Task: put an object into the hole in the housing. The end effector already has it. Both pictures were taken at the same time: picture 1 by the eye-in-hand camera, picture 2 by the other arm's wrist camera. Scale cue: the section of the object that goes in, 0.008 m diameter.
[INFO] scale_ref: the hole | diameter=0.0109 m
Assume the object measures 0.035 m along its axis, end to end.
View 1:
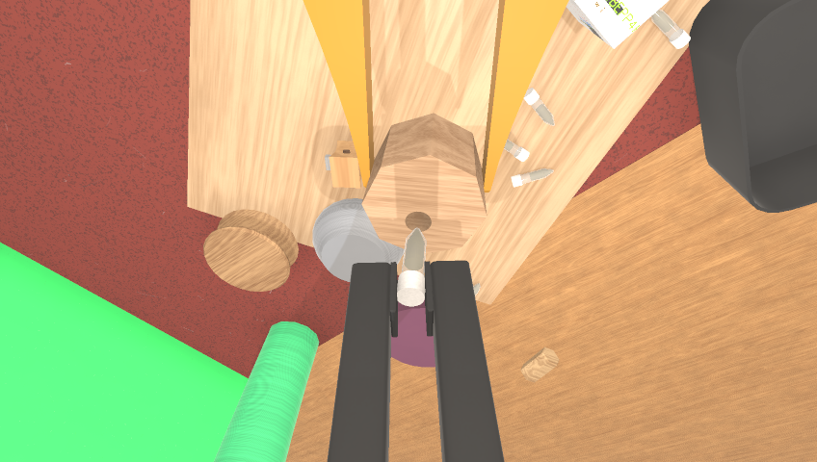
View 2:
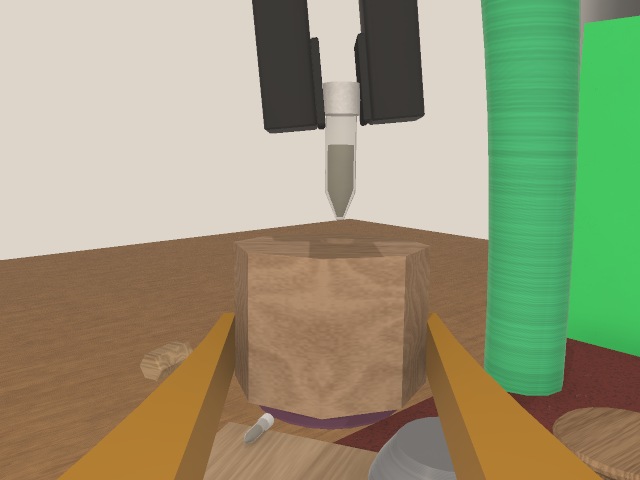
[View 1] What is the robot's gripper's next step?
It's lined up and straight, so slide it straight in.
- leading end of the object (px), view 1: [417, 229]
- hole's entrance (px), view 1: [418, 221]
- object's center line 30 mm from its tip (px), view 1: [411, 285]
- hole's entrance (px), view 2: [339, 240]
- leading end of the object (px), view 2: [339, 219]
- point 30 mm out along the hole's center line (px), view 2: [340, 126]
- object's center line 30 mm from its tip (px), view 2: [341, 104]
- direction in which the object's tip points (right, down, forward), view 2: [-0.01, 0.99, 0.13]
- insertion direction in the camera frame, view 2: [-0.01, 0.99, 0.13]
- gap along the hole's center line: 6 mm
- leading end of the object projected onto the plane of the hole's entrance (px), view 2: [339, 241]
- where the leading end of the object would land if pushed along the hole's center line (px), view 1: [418, 220]
